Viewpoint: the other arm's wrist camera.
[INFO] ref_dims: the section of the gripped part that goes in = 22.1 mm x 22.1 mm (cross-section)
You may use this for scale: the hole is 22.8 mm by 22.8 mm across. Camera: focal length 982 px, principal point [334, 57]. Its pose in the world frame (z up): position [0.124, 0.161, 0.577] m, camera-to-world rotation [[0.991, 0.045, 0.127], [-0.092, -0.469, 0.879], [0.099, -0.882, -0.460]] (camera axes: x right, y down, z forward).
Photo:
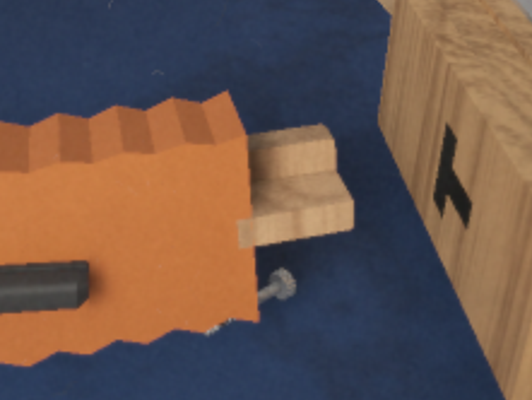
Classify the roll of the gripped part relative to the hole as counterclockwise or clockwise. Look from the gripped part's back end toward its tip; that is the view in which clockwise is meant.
Counterclockwise
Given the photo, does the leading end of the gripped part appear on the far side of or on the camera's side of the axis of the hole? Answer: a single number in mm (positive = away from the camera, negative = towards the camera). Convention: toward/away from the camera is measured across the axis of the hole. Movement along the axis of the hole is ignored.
-6.2
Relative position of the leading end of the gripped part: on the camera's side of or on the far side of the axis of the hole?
Camera's side
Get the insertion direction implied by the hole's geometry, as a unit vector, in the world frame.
[0.99, 0.12, 0.00]
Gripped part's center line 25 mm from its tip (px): [228, 207]
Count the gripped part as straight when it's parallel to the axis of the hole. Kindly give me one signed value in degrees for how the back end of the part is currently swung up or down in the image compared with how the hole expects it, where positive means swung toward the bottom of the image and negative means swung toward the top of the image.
+7°
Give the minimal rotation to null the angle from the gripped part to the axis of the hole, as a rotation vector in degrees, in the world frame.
[-1, 6, -4]
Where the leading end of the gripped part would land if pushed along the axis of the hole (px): [463, 184]
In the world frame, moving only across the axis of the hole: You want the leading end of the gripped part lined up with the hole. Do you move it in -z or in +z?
-z
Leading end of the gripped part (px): [340, 189]
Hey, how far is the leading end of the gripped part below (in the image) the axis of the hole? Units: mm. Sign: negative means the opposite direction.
-0.8
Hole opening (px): [453, 188]
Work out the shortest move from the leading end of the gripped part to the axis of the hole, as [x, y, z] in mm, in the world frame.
[-0.5, 4.5, -4.2]
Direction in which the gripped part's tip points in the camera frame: [0.96, -0.13, 0.24]
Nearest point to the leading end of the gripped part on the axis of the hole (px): [333, 193]
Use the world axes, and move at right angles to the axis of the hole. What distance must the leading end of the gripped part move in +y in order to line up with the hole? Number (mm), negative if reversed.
4.5
